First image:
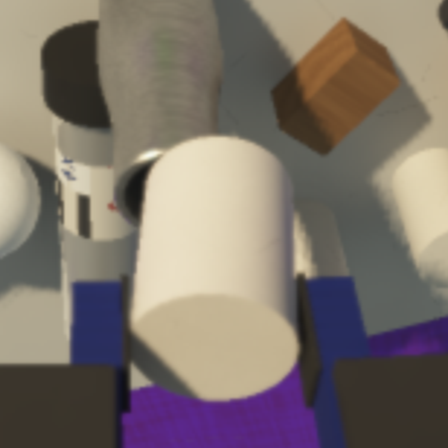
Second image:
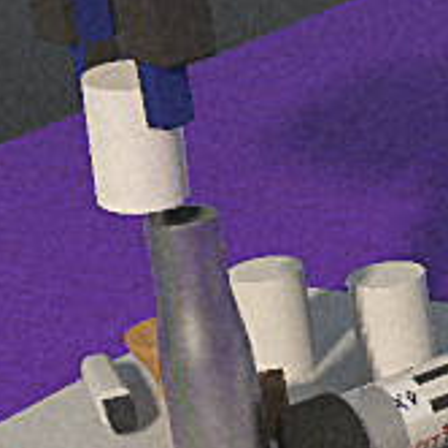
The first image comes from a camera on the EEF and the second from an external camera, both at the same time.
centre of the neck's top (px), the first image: [170, 195]
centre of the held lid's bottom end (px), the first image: [219, 192]
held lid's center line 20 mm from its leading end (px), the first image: [215, 286]
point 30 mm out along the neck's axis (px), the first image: [180, 335]
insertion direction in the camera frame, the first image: [0.00, -0.63, 0.78]
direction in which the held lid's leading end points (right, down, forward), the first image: [0.11, -0.63, 0.77]
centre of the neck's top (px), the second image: [179, 215]
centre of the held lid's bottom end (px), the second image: [143, 197]
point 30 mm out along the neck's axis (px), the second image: [158, 99]
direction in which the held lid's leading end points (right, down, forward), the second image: [0.02, 0.87, 0.49]
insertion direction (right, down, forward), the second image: [0.10, 0.90, 0.41]
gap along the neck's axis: 5.1 mm
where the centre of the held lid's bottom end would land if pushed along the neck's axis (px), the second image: [147, 216]
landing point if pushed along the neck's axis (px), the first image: [216, 171]

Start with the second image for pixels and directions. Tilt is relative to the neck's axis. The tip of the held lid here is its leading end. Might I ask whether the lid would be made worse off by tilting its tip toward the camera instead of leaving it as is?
No

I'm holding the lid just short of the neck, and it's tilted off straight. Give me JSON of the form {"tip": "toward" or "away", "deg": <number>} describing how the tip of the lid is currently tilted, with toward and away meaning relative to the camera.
{"tip": "away", "deg": 5}

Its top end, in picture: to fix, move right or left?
left

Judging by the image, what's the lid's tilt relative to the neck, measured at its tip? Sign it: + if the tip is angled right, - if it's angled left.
-4°

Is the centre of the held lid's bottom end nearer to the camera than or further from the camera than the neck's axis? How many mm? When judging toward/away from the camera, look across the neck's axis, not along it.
4.0 mm further

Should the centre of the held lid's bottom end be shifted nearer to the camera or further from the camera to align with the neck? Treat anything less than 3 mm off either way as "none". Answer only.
nearer

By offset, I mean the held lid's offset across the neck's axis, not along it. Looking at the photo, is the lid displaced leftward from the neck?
Yes
